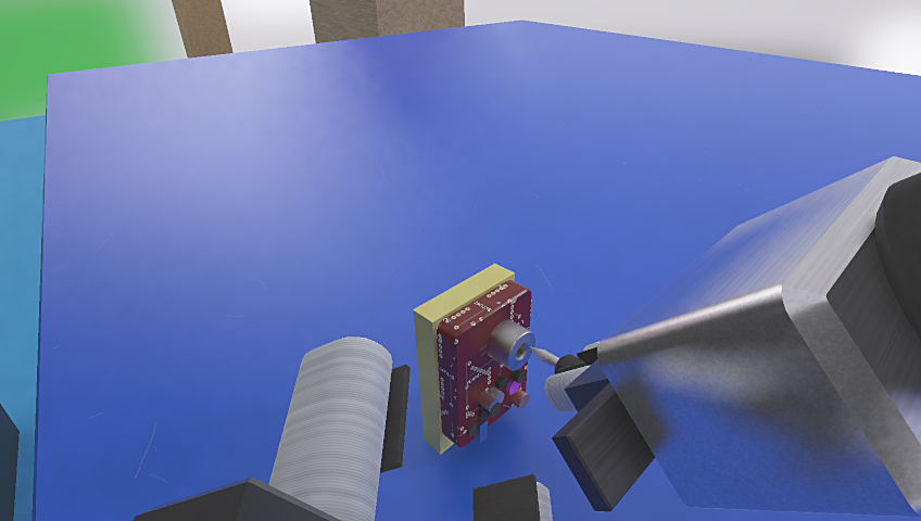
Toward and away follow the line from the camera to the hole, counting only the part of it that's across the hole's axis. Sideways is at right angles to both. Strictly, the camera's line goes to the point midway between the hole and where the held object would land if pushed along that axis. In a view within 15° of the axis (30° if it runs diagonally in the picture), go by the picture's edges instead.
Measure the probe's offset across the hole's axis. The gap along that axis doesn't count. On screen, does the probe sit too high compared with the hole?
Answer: Yes
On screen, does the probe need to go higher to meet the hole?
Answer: No
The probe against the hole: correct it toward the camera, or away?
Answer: toward the camera
